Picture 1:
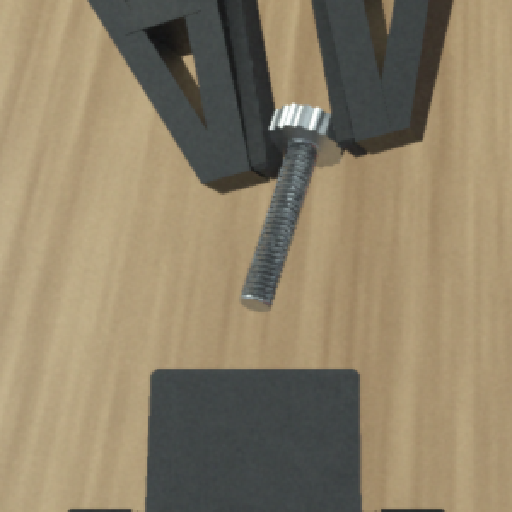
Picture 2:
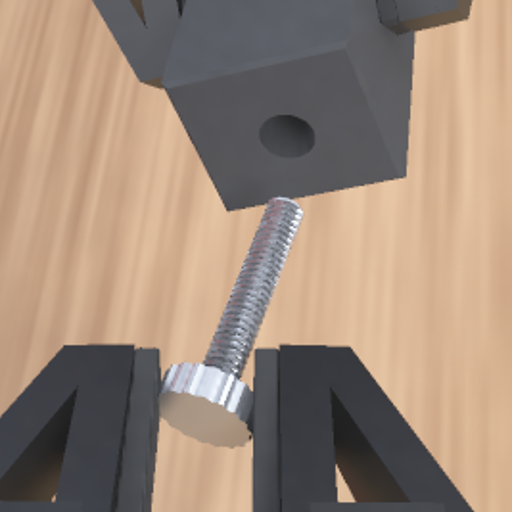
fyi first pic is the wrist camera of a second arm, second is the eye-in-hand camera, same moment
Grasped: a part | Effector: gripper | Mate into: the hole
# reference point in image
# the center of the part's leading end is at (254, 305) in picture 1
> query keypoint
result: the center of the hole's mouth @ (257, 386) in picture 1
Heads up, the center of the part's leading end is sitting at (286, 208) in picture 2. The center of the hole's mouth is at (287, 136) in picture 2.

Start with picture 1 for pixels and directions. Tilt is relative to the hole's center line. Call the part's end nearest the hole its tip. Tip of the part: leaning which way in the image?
Left
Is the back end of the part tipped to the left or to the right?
right
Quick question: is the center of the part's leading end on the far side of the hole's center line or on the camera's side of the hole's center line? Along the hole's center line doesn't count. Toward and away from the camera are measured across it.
far side
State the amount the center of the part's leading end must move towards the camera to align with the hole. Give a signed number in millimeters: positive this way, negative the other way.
1.2
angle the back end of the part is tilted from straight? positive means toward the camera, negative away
-6°
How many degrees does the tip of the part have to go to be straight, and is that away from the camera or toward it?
6°, away from the camera
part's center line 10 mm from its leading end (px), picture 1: (286, 204)
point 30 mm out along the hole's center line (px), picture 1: (261, 57)
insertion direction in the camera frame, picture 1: [0.00, 0.95, -0.32]
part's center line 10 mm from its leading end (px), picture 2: (242, 317)
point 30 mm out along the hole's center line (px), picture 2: (233, 445)
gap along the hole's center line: 7.2 mm
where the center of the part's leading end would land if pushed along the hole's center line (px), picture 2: (296, 146)
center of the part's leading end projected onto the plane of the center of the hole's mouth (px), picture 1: (253, 389)
